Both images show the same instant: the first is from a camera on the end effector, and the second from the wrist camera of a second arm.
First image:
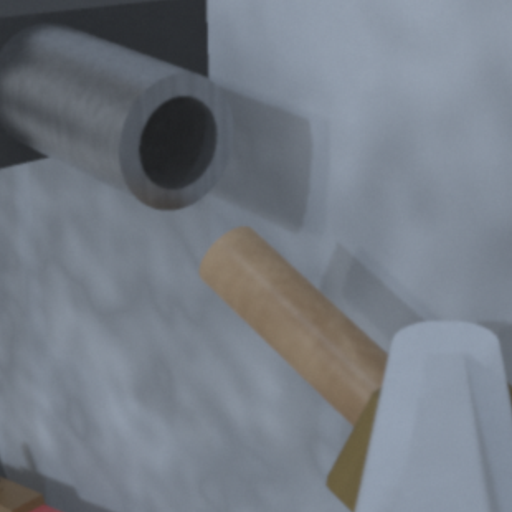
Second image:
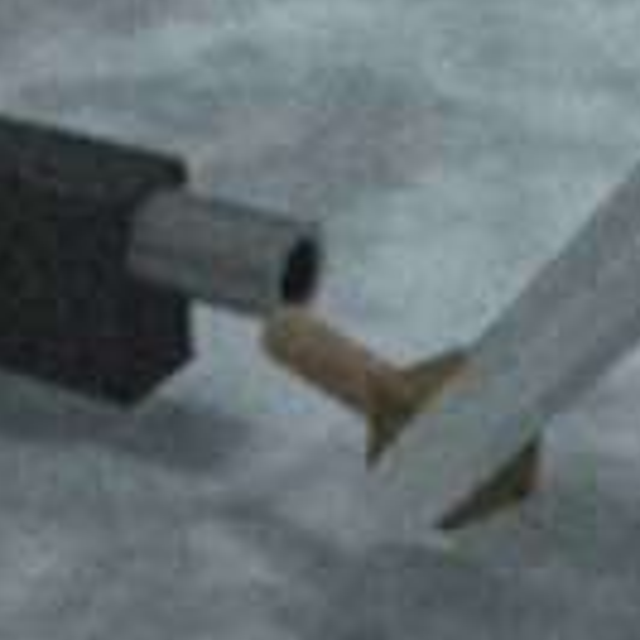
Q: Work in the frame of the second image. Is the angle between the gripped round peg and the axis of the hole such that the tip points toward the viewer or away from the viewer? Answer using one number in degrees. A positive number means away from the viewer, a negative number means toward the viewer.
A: 17

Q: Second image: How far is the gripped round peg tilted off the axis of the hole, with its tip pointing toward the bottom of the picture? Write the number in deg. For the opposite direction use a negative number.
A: -12

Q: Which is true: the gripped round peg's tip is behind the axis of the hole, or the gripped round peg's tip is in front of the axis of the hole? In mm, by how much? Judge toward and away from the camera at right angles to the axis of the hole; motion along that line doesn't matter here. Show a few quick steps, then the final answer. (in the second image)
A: The second image: tip at [284, 332], hole at [298, 274]
The first image: tip at [227, 254], hole at [179, 143]
Let g be the gap along the axis, d the offset away from the second image's camera, and s the offset downward in the second image
s ≈ 7.0 mm
In the second image it looks 0.1 mm out along the axis: 0.88 g + 0.47 d - 0.01 s = 0.1
In the first image it looks 8.1 mm across the axis (down is positive): -1.0 d + 0.01 s = 8.1
Solving: g = 4.5 mm, d = -8.0 mm
=> in front, 8.0 mm
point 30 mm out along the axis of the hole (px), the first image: [432, 253]
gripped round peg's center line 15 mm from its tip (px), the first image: [333, 354]
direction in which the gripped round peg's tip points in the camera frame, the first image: [-0.72, -0.64, 0.28]
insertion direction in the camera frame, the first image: [-0.78, -0.38, 0.50]
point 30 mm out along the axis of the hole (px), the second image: [521, 331]
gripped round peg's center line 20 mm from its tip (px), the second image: [394, 401]
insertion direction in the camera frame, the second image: [-0.82, -0.34, 0.47]
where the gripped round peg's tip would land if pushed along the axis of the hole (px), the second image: [253, 324]
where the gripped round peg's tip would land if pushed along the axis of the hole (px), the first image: [199, 239]

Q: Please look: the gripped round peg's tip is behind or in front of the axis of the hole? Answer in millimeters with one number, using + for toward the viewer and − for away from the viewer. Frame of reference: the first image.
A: -7.4
